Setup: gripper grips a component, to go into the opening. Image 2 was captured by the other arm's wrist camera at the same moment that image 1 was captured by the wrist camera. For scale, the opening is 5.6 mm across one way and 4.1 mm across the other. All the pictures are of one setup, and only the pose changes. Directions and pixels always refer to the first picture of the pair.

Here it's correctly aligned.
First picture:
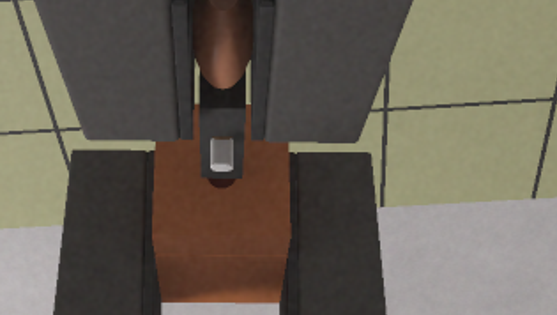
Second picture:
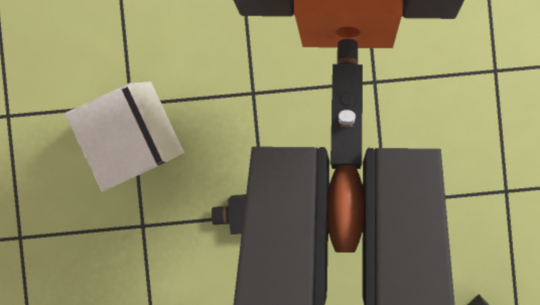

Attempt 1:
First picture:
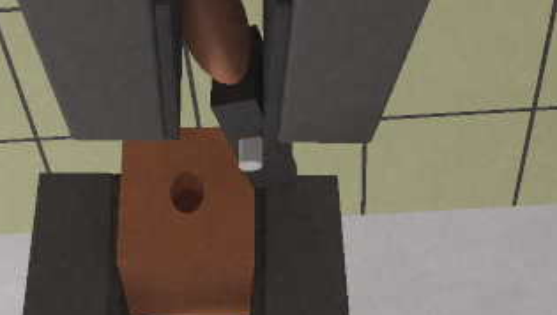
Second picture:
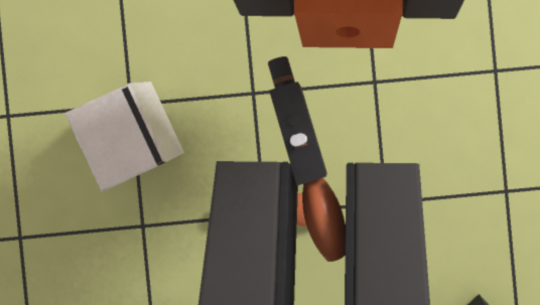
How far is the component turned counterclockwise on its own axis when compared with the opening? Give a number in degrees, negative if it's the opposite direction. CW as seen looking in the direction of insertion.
0.0
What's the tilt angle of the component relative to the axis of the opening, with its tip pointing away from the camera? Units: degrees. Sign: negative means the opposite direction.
-7.4
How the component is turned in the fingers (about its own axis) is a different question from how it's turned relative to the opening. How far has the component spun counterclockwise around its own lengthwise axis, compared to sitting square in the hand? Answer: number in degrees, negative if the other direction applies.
-1.2
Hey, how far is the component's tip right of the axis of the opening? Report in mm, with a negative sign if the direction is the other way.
11
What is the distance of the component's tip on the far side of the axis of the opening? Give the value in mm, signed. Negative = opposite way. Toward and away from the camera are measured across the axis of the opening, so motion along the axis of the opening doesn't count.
1
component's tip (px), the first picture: (283, 173)
